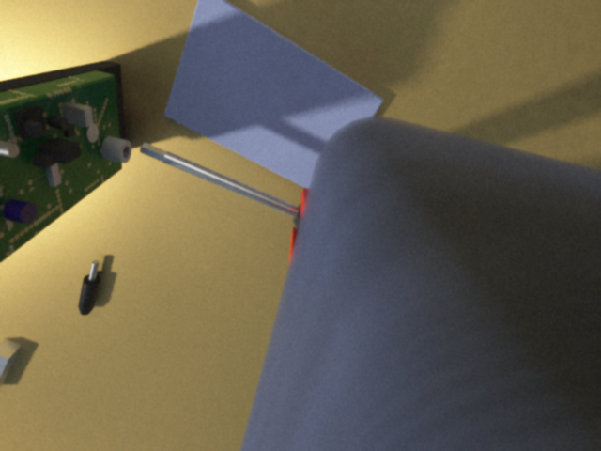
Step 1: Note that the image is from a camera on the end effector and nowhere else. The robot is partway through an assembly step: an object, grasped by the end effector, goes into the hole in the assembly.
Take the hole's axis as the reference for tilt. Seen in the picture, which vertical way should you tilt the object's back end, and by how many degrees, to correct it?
Up, 10.9°
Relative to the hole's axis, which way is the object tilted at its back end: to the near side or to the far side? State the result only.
far side
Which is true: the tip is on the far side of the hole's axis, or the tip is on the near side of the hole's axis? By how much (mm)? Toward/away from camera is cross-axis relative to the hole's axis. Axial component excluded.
1.6 mm to the near side
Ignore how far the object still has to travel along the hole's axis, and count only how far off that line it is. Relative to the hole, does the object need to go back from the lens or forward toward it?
Back from the lens, 1.6 mm.
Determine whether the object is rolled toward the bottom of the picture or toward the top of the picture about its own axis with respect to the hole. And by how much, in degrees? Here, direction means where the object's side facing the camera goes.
Unclear from this view: somewhere between 25.0° up and 12.0° down. A closer look or another angle would help.
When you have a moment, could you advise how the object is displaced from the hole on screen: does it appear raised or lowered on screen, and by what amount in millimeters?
Raised, 3.4 mm
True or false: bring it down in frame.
True
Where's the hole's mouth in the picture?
(126, 151)
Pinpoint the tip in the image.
(142, 147)
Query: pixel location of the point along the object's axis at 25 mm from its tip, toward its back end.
(199, 171)
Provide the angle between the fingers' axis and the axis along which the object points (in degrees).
89.8
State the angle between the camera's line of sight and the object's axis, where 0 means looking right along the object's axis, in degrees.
73.0
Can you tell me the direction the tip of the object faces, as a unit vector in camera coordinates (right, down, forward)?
[-0.90, -0.37, -0.21]
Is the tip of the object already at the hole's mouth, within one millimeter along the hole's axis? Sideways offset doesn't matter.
no
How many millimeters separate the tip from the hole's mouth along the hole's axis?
7.0 mm
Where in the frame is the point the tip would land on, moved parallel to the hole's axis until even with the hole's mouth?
(125, 143)
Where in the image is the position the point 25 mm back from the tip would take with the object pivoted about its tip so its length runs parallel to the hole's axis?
(201, 160)
